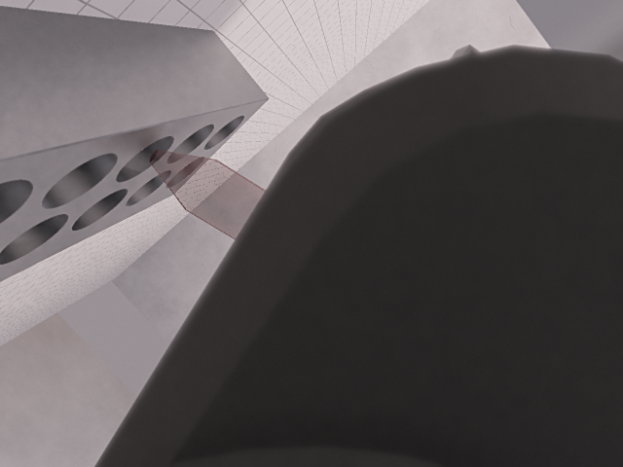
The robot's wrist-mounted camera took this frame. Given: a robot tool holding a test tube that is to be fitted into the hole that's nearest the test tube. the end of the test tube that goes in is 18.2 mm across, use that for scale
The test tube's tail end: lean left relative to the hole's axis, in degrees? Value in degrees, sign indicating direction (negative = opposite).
-18
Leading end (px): (153, 155)
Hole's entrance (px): (145, 159)
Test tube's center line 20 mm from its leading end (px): (211, 191)
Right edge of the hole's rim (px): (173, 137)
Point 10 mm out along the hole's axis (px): (168, 184)
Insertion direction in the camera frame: [-0.64, -0.76, -0.10]
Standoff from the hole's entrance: 0.9 mm
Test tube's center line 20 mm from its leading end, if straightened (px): (197, 206)
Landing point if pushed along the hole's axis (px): (151, 153)
